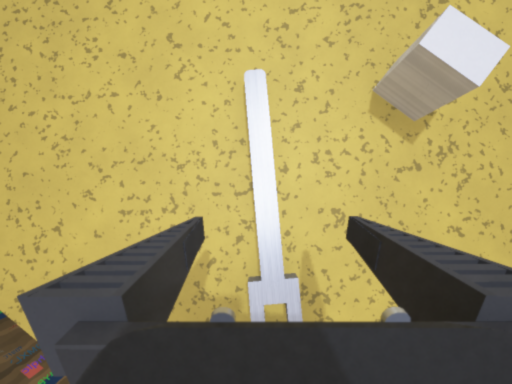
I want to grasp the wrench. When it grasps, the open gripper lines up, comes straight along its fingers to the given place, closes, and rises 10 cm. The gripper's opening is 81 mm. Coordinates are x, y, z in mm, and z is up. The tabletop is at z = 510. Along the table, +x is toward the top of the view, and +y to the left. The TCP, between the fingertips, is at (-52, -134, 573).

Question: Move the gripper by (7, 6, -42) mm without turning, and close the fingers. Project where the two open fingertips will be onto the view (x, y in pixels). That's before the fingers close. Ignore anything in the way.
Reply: (211, 212) and (312, 211)

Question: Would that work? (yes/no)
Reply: no
